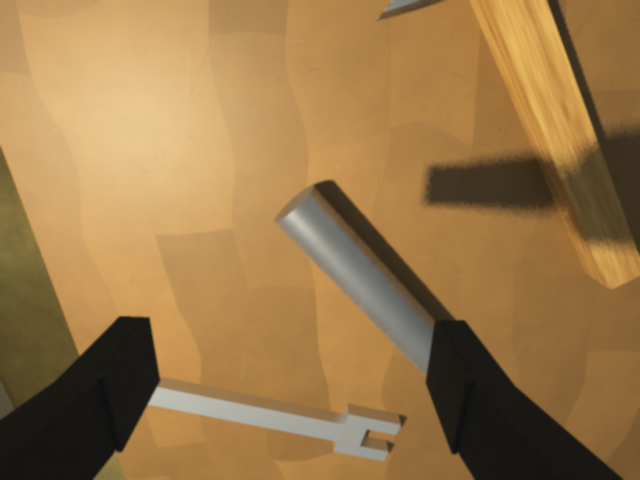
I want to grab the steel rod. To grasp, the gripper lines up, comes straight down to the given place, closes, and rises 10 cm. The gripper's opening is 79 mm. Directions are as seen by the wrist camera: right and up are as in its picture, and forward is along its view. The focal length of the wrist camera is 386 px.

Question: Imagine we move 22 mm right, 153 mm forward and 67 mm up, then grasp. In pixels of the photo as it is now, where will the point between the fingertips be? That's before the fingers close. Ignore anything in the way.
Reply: (340, 189)

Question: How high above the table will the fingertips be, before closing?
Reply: 22 mm

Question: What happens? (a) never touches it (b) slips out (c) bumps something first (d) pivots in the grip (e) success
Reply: b

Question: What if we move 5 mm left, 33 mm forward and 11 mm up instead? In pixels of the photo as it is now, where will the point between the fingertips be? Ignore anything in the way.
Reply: (285, 295)

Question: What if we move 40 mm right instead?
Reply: (433, 350)

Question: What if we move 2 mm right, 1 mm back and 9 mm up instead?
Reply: (301, 322)
